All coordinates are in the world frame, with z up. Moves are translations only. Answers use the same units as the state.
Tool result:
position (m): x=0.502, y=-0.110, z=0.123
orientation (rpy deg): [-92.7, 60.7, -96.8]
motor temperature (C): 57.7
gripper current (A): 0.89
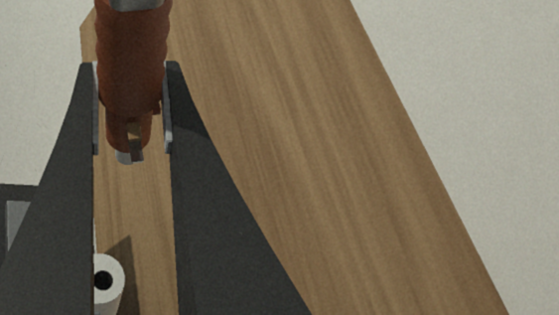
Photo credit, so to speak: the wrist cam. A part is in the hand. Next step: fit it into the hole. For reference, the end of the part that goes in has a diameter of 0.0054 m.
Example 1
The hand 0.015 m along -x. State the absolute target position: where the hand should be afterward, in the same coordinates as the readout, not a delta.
x=0.487, y=-0.110, z=0.123
